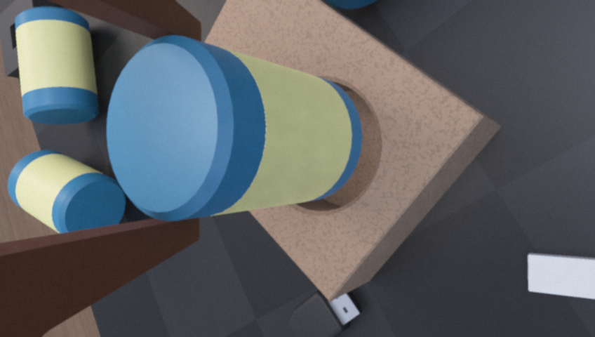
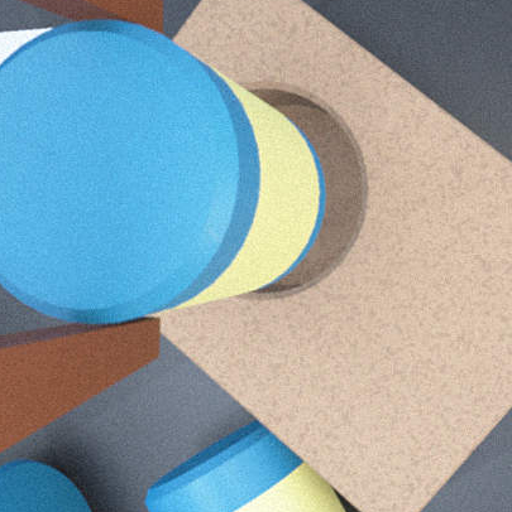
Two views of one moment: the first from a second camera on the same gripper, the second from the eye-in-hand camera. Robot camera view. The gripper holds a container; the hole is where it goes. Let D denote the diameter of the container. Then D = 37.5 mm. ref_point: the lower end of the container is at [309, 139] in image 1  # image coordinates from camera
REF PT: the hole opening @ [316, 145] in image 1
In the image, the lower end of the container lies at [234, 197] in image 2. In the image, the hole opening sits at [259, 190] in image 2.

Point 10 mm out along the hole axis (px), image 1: [299, 144]
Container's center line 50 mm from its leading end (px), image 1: [184, 130]
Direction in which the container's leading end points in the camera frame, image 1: [0.55, -0.01, 0.84]
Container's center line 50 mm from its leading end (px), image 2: [112, 175]
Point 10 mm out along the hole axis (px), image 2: [244, 188]
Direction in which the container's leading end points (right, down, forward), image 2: [0.19, 0.01, 0.98]
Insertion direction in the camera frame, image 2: [0.20, -0.01, 0.98]
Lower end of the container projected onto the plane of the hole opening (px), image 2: [247, 198]
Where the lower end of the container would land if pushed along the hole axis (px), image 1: [323, 140]
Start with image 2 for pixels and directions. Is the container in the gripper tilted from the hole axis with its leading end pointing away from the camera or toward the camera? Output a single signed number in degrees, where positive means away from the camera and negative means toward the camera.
+1
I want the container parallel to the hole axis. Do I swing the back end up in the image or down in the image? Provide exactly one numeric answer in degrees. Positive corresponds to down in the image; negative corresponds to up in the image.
+1
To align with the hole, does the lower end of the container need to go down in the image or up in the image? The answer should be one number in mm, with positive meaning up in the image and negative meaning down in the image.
+1.9
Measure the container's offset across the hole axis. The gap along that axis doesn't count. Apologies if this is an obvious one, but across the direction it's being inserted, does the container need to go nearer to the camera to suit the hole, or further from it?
nearer
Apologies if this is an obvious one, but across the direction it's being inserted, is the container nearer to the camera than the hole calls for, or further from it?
further
